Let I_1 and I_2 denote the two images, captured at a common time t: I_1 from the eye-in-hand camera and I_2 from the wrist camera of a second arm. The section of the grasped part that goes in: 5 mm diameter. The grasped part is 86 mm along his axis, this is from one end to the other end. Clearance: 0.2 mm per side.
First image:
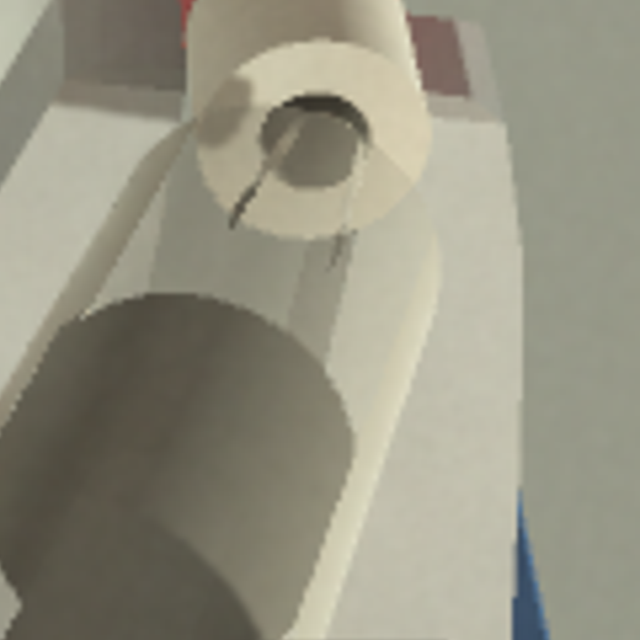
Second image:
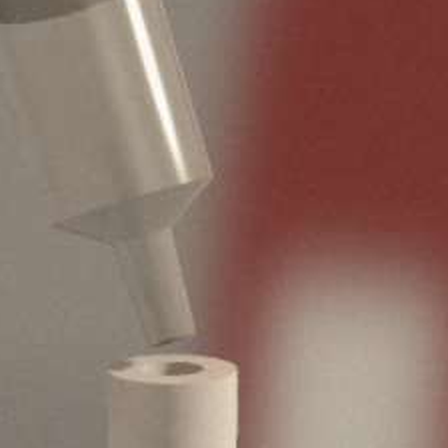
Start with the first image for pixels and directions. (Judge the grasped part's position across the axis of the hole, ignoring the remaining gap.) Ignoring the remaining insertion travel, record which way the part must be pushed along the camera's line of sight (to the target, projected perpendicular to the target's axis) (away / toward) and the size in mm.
Away, 0.7 mm
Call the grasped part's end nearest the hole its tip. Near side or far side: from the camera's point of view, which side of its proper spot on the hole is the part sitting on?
Near side
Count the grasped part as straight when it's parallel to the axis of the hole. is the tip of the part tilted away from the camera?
yes
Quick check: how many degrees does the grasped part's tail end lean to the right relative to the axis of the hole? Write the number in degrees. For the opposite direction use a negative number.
-14
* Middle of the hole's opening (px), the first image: (314, 141)
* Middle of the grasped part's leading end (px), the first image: (322, 153)
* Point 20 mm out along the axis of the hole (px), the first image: (359, 391)
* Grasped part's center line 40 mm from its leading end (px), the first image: (124, 583)
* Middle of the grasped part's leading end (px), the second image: (172, 340)
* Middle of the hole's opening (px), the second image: (172, 368)
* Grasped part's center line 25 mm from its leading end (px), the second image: (85, 51)
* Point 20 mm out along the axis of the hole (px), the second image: (172, 126)
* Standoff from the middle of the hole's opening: 0.0022 m
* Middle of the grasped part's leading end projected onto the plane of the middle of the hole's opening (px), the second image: (172, 366)
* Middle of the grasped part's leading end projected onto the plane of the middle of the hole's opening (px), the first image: (317, 128)
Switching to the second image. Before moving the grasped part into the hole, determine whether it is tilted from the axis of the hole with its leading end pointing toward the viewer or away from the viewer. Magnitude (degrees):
Toward, 6°
